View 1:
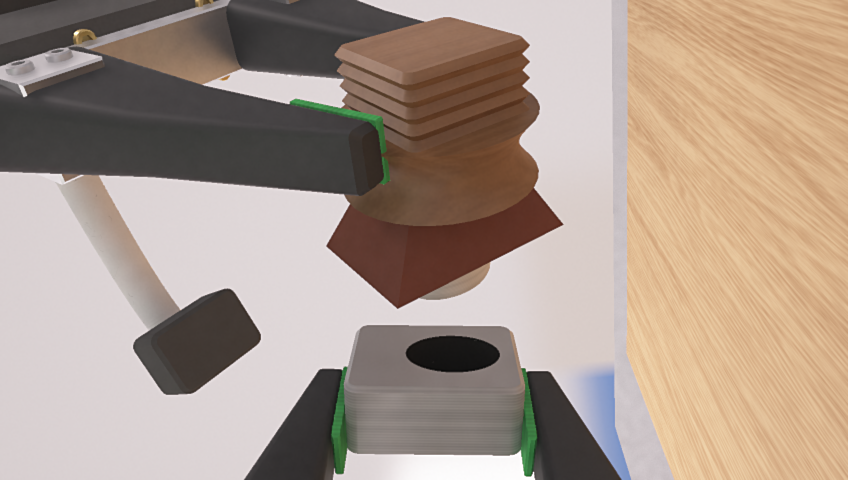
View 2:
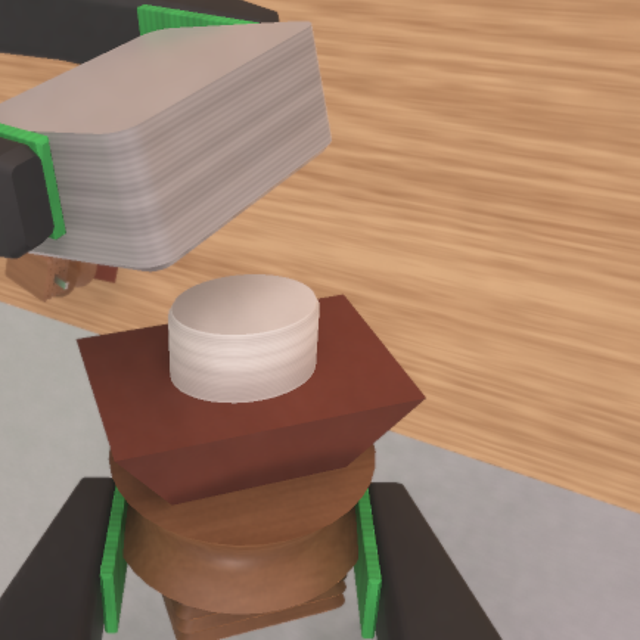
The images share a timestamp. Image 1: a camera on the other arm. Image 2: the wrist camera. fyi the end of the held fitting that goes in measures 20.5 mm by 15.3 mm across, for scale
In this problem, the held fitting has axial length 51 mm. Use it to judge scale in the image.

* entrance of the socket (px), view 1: (452, 353)
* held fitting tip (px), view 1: (447, 275)
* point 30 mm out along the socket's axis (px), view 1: (455, 223)
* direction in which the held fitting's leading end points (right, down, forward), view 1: [0.08, 0.83, 0.55]
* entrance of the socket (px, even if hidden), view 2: (194, 183)
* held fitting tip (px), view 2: (244, 303)
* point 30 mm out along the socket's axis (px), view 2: (242, 376)
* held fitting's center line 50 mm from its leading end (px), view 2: (240, 569)
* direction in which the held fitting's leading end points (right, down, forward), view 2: [0.00, -0.86, -0.52]
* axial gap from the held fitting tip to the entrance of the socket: 16.4 mm
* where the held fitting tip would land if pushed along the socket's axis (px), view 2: (217, 189)
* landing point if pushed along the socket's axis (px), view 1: (446, 342)
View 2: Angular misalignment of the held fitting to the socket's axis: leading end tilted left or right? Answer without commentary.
right
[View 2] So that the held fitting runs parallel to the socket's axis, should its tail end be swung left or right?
right
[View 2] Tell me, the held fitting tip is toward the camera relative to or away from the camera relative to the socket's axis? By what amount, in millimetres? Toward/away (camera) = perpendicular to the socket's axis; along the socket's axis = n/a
toward, 4.2 mm
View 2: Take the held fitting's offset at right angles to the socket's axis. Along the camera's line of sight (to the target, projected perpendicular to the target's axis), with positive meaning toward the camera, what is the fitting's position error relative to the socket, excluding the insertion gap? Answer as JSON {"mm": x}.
{"mm": 4.2}
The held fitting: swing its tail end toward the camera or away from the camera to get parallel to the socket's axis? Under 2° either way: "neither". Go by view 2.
toward
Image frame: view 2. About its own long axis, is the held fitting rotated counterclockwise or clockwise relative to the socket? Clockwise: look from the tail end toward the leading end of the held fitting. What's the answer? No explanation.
counterclockwise
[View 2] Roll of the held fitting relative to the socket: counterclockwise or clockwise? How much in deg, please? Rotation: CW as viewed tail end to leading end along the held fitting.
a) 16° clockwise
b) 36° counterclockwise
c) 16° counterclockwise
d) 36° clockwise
b
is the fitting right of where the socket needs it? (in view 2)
yes
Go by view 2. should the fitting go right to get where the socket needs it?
no
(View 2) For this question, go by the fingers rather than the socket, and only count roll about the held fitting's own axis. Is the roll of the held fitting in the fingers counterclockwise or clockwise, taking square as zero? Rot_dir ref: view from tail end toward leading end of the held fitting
clockwise
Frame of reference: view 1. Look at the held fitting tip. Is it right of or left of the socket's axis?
left
